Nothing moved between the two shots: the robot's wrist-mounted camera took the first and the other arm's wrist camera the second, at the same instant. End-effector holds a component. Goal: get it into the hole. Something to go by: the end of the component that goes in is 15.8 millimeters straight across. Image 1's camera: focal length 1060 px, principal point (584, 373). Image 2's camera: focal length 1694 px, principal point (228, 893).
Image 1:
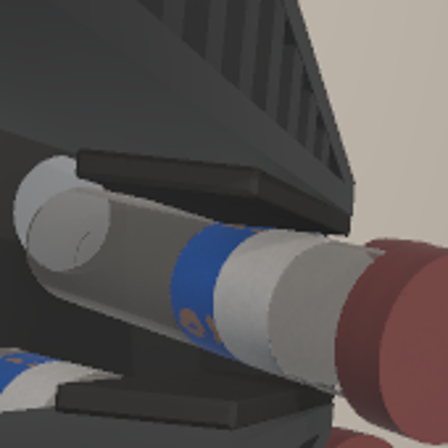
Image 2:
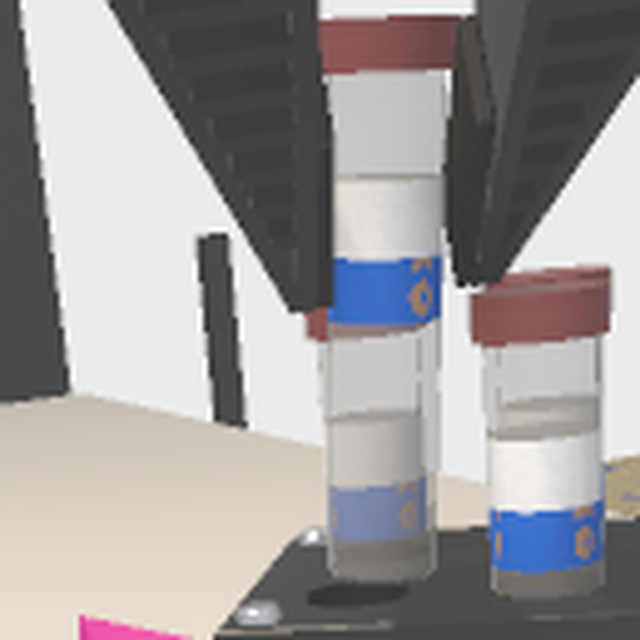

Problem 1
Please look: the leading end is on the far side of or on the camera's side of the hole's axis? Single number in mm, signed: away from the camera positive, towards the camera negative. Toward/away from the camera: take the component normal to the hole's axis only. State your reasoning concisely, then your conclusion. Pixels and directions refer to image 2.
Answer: Image 2: leading end at (381, 572), hole at (357, 593)
Image 1: leading end at (81, 244), hole at (73, 215)
Let g be the gap along the axis, d the offset away from image 2's camera, and s the offset to the right in image 2
s ≈ 3.8 mm
In image 2 it looks 2.8 mm out along the axis: 0.97 g + 0.23 d = 2.8
In image 1 it looks 1.2 mm out along the axis: 0.5 g + 0.86 d - 0.11 s = 1.2
Solving: g = 2.8 mm, d = 0.2 mm
Answer: 0.2
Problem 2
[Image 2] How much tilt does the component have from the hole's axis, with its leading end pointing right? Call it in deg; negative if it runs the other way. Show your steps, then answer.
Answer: Leading end at (381, 572)
50 mm back along its center line: (385, 210)
If it were straight, that would be at (357, 210)
The difference has a component of 27.7 px right
At about 7.39 px/mm, that's 27.7 / 7.39 = 3.7 mm
Its back end leans asin(3.7 / 50) = 4° that way, so its leading end points left
Answer: -4
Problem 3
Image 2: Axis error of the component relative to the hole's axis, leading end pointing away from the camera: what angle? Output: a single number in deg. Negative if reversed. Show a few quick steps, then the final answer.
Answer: If it were straight, the component would be seen about 77° from end-on
It's seen about 75° from end-on
Its back end leans 77 - 75 = 2° towards the camera, so its leading end points away from the camera
Answer: 2
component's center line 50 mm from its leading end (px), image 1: (306, 308)
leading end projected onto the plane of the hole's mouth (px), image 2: (383, 591)
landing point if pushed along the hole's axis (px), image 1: (70, 242)
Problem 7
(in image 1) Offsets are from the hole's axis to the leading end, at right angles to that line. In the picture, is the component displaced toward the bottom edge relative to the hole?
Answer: Yes
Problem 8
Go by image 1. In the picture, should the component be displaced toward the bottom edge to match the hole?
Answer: No
